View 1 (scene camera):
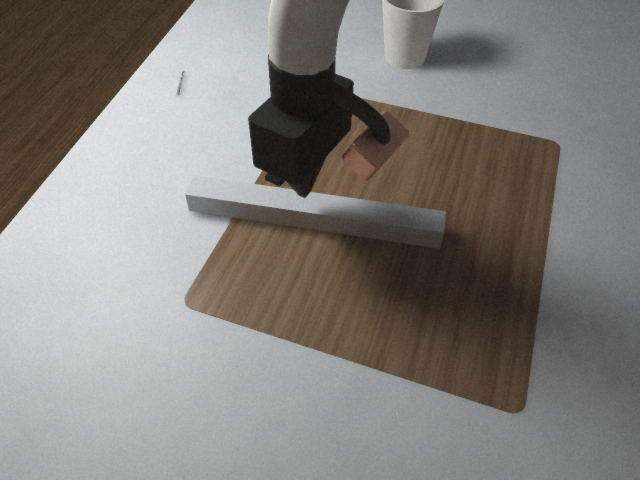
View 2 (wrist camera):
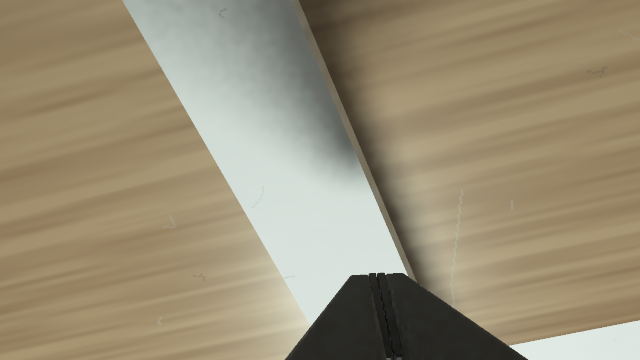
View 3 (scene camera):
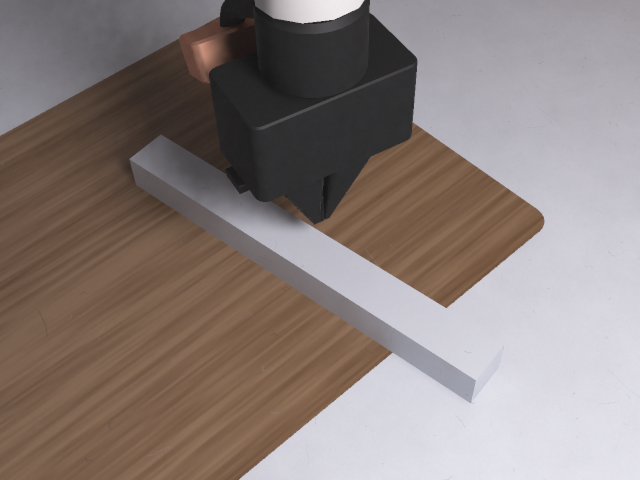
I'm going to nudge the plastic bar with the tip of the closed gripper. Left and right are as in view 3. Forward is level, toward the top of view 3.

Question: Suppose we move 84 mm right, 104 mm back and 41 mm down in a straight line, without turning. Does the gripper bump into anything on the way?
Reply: Yes
